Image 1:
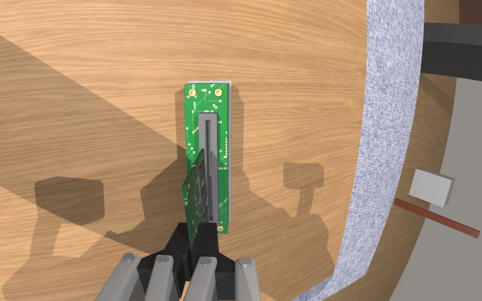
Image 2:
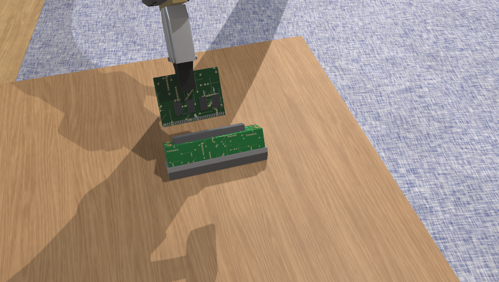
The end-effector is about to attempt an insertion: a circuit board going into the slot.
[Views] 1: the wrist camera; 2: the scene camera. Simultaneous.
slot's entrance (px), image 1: (208, 174)
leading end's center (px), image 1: (207, 202)
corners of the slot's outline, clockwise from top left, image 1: (205, 121), (209, 121), (212, 220), (208, 220)
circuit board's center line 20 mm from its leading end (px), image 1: (202, 218)
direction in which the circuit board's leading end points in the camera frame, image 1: [0.00, -0.28, 0.96]
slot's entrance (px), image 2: (208, 130)
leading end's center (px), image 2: (194, 121)
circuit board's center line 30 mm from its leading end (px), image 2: (189, 93)
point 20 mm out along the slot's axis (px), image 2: (205, 112)
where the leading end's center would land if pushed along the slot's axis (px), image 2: (196, 132)
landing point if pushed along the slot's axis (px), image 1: (209, 193)

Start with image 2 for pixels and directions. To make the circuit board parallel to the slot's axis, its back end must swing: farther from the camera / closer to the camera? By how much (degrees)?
0°

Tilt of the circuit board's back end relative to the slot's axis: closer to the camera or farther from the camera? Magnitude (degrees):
0°

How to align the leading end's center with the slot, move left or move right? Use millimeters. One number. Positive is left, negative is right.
-13

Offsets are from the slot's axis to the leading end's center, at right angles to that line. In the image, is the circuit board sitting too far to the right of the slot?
No

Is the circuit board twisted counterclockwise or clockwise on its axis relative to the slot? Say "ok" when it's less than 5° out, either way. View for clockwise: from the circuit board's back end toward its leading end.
ok

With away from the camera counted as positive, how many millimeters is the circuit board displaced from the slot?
-2 mm

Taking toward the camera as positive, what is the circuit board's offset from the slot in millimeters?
2 mm

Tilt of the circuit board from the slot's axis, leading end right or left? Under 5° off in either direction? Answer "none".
none

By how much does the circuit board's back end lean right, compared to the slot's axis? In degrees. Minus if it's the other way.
0
